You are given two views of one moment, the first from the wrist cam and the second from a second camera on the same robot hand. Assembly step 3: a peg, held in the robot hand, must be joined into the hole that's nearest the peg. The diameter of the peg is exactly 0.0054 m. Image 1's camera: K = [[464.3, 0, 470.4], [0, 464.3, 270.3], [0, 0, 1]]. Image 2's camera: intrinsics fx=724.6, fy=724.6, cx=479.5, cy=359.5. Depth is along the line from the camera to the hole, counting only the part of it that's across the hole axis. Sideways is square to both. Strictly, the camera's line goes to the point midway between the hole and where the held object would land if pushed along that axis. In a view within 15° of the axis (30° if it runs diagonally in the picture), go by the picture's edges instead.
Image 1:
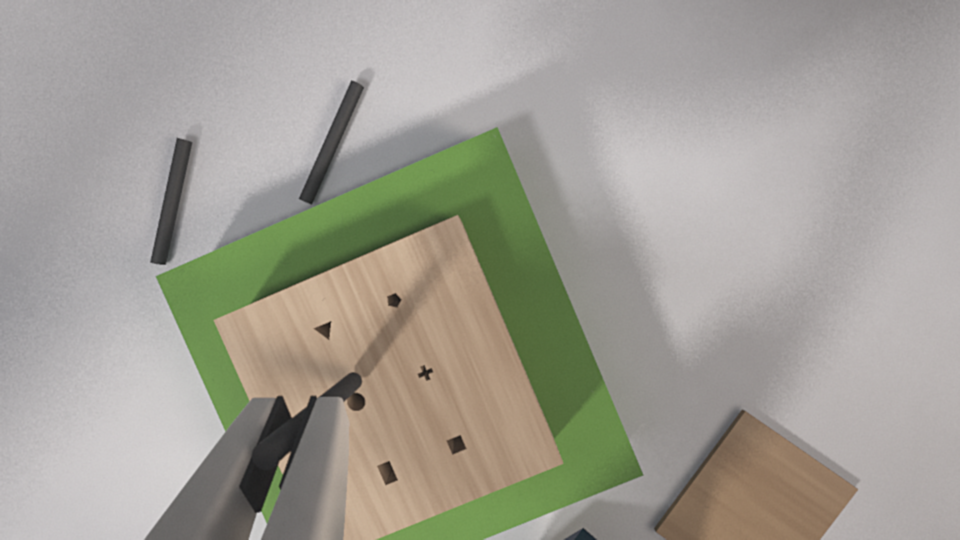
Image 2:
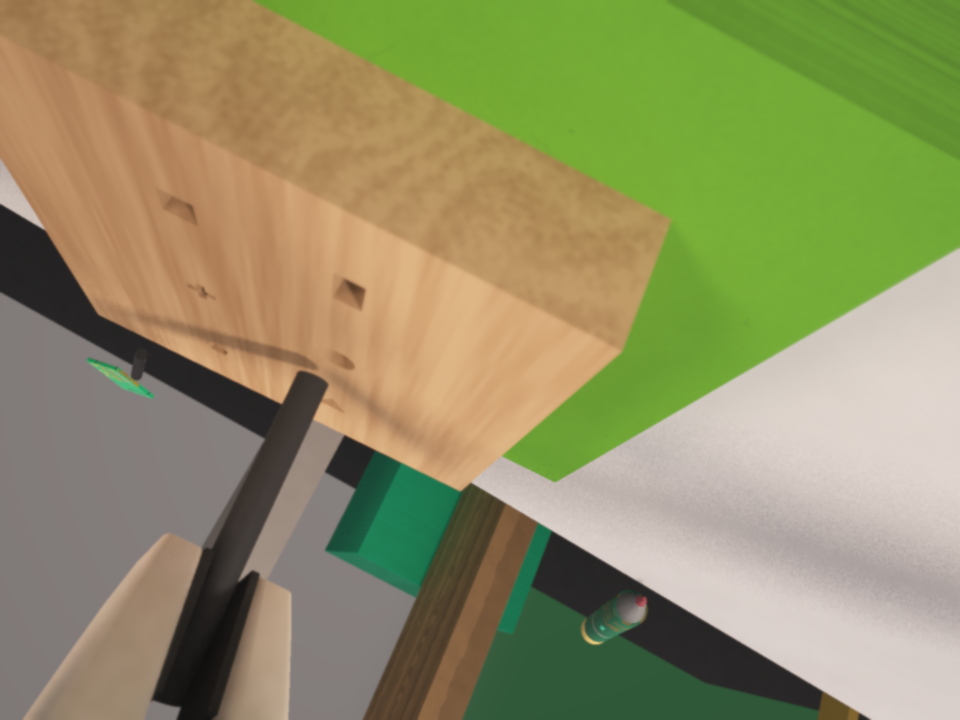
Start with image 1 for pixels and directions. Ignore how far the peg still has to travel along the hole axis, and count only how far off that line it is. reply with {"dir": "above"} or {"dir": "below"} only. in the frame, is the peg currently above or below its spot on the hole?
{"dir": "above"}

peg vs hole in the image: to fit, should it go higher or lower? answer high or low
low

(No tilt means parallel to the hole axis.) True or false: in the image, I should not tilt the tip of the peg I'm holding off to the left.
False

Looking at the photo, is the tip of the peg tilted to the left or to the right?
To the right.
